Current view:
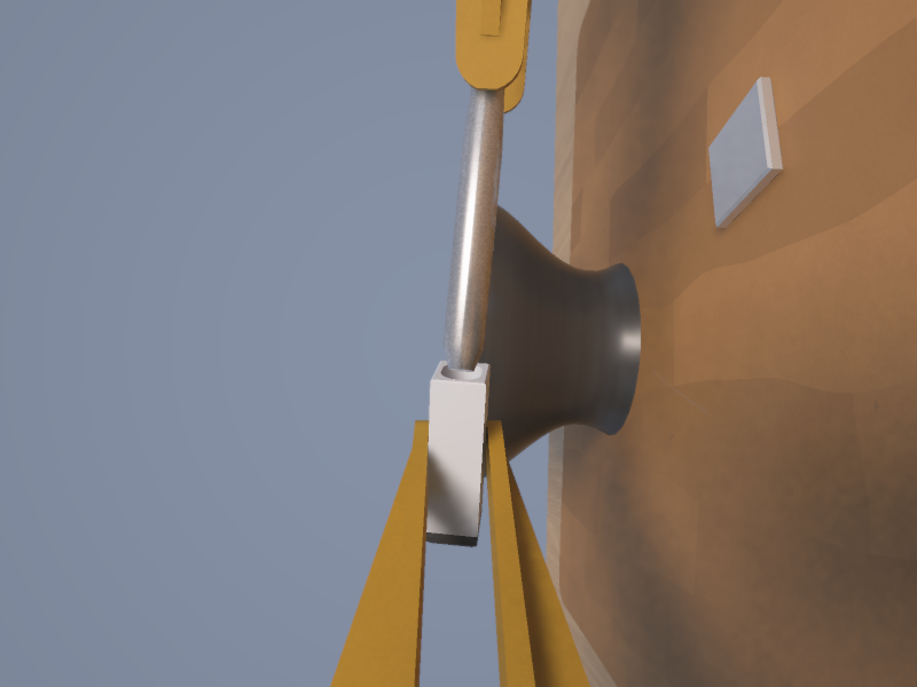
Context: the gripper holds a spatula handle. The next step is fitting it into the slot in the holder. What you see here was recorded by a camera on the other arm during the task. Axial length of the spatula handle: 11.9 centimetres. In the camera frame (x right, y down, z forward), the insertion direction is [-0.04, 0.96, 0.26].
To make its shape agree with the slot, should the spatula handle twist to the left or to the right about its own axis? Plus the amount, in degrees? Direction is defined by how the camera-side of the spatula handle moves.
0 degrees

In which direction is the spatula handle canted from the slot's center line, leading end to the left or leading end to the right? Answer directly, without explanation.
Left

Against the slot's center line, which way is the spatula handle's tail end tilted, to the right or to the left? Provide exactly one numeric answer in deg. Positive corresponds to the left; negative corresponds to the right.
-3

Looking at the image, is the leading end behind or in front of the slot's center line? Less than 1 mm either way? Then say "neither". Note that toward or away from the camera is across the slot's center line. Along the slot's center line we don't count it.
In front

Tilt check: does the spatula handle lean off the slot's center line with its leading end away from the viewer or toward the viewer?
Toward

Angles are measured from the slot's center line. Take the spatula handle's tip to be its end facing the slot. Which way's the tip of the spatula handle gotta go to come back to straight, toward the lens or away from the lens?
Away

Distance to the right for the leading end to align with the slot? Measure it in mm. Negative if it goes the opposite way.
+0.1
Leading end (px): (461, 370)
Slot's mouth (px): (461, 371)
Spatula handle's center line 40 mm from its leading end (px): (482, 145)
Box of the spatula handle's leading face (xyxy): [448, 368, 473, 372]
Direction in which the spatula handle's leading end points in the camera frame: [-0.10, 0.99, -0.11]
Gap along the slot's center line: 9.2 mm
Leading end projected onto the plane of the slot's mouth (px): (459, 420)
